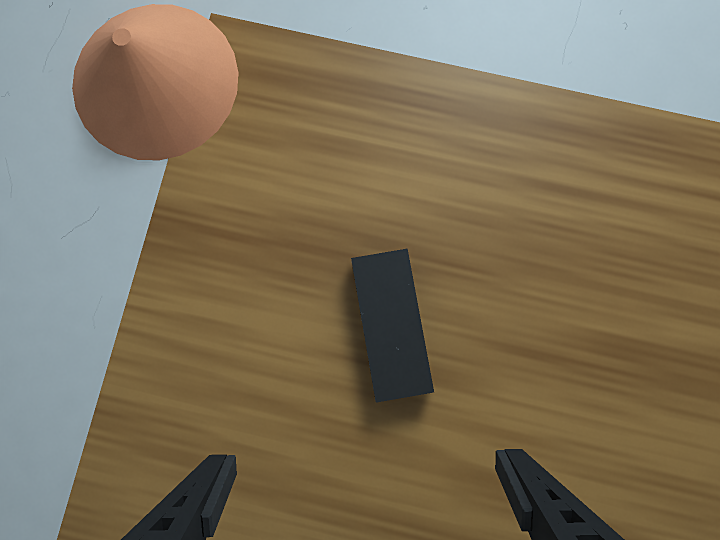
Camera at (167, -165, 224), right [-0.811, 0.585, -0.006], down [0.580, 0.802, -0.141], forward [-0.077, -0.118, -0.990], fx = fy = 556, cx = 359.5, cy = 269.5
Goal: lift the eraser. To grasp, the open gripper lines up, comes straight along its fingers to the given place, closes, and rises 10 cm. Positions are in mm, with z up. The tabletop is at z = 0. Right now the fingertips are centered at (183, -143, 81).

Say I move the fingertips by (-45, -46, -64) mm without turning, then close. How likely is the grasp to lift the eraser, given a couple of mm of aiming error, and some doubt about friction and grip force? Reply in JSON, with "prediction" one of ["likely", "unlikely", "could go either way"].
{"prediction": "unlikely"}

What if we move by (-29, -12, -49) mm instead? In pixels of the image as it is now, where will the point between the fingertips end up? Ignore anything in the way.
(414, 352)

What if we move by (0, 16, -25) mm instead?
(398, 491)

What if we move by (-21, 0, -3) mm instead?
(430, 410)

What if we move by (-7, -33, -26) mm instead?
(319, 337)

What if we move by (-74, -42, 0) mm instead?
(498, 159)

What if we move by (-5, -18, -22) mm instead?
(343, 385)
